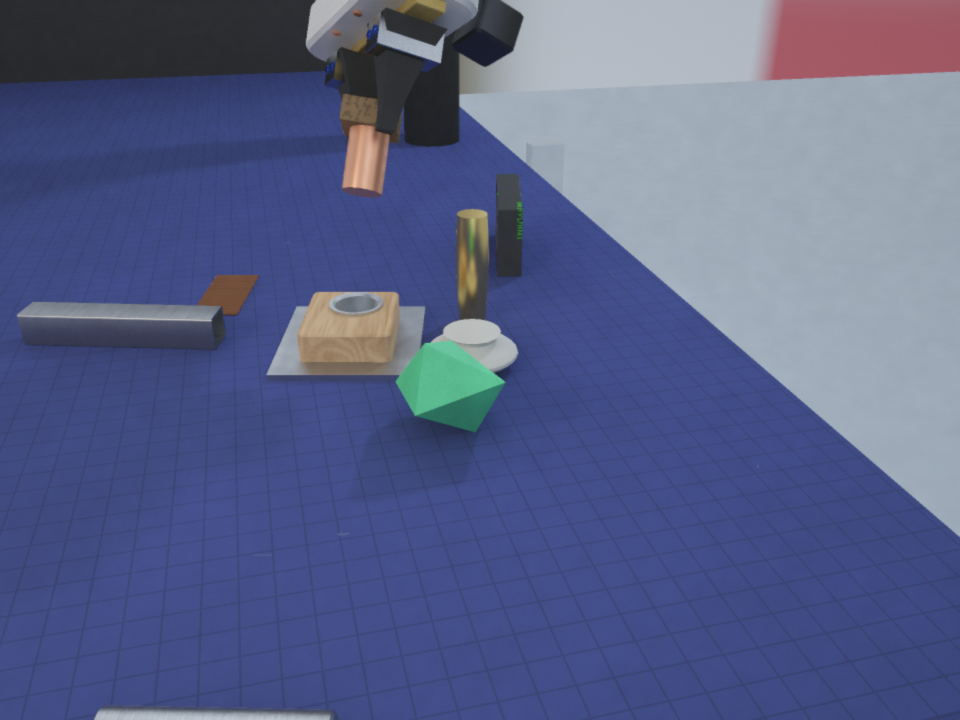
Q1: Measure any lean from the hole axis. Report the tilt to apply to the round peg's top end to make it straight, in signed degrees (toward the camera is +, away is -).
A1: +29°

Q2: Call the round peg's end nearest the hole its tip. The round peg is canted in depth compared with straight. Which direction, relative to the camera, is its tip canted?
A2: Toward the camera

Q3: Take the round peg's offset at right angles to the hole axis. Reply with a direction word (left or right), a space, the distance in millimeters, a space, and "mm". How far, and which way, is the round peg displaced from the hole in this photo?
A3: right 7 mm

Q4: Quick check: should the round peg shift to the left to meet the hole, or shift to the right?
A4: It should shift to the left.

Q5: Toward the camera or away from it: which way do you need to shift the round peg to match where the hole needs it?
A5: Away

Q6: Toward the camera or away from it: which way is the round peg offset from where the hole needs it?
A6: Toward

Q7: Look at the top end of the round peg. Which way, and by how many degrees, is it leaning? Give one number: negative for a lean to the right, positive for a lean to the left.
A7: -11°

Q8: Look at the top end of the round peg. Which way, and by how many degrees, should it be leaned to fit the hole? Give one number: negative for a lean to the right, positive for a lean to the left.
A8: +11°
